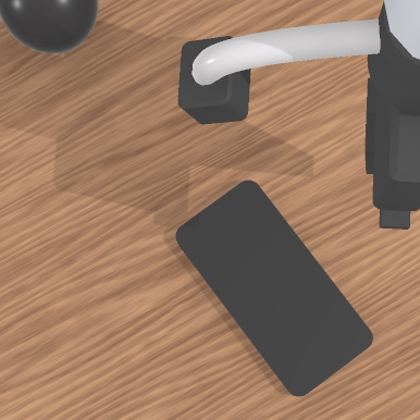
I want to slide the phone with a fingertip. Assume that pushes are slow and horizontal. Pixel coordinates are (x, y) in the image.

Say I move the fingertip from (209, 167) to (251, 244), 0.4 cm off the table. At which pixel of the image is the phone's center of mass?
(273, 287)

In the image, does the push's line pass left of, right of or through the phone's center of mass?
Through it

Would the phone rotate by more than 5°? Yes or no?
No
